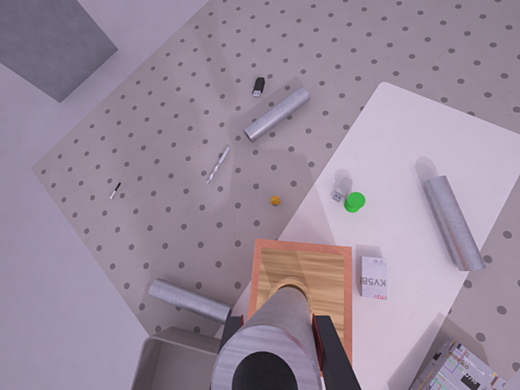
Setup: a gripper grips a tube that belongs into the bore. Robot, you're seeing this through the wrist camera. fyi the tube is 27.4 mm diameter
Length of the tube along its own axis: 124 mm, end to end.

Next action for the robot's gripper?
It's lined up and straight, so slide it straight in.
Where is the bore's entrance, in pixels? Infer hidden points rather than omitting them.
(290, 302)
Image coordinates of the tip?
(288, 307)
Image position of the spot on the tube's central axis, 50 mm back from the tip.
(284, 323)
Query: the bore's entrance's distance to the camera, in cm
22.3 cm
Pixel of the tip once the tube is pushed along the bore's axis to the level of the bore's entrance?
(290, 302)
